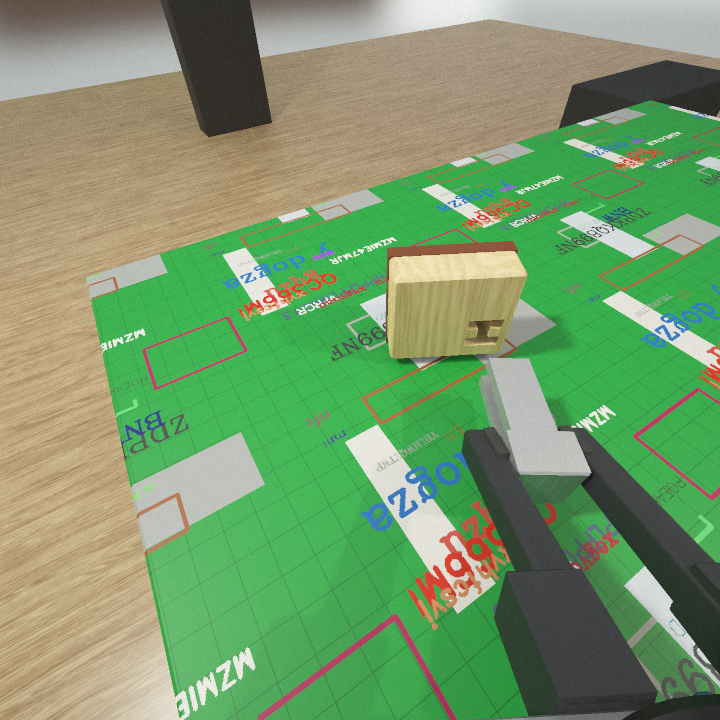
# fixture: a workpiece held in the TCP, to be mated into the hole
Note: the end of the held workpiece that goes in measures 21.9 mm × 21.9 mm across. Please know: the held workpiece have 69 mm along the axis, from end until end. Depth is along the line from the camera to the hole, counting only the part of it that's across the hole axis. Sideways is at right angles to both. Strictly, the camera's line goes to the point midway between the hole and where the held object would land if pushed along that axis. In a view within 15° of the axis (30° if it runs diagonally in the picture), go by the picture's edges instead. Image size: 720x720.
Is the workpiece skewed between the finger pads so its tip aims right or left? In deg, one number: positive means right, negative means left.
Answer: 3
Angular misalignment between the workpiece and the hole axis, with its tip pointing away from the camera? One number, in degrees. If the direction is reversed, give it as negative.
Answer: 2
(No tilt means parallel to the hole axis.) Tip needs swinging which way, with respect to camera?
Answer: Toward the camera.
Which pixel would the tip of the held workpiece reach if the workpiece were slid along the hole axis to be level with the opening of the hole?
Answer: [485, 325]
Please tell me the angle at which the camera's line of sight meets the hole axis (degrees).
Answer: 48°
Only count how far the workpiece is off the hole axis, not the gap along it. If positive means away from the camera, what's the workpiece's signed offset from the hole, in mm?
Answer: -6 mm
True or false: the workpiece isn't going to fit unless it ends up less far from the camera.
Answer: False
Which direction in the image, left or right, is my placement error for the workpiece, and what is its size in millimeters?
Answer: Right, 3 mm
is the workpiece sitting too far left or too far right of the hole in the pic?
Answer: too far right
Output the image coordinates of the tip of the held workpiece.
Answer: [502, 371]
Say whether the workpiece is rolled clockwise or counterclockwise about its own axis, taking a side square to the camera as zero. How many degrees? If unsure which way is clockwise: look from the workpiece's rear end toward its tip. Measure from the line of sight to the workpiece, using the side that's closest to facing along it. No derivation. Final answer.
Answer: clockwise, 28°
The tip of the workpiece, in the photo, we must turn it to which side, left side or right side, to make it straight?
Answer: left
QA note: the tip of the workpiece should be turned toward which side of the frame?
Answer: Left
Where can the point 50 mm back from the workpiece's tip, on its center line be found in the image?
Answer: [528, 450]
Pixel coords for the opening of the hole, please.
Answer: [483, 333]
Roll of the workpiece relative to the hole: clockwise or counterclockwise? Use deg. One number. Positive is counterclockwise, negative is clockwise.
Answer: -4
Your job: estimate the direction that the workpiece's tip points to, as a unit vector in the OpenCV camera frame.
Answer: [0.00, -0.73, 0.68]
